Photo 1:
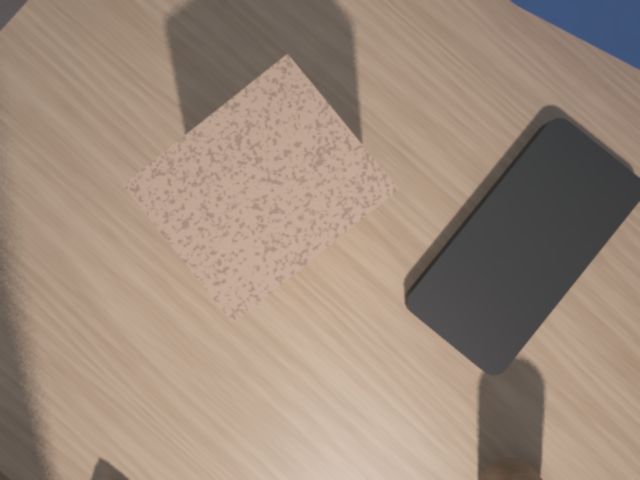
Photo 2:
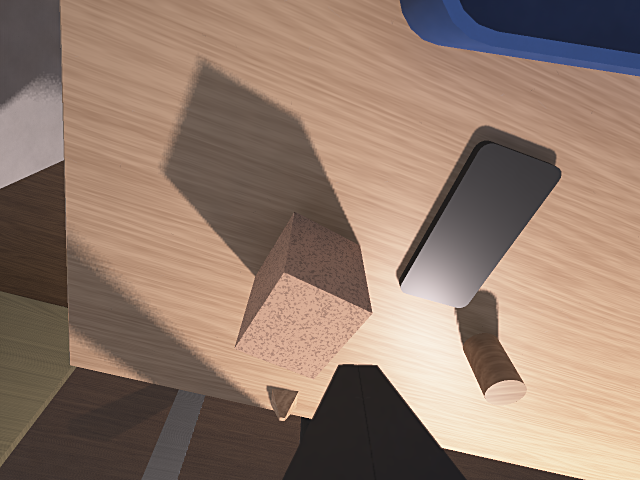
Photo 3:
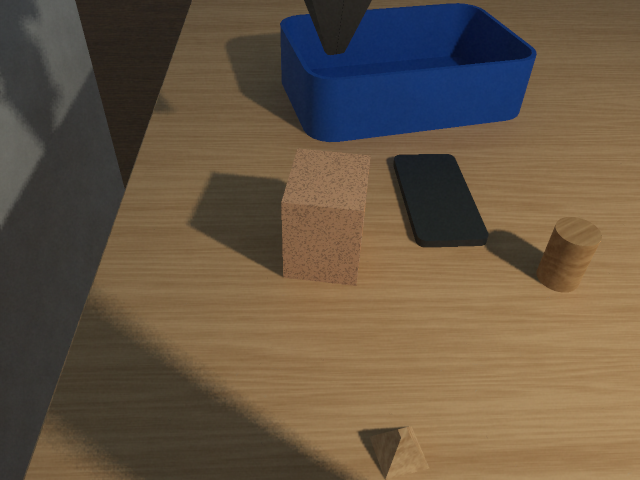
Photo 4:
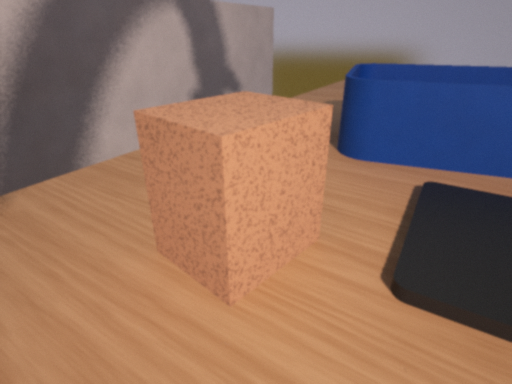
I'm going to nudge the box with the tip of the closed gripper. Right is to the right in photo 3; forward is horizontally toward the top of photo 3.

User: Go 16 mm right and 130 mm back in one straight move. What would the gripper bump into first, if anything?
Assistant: Nothing
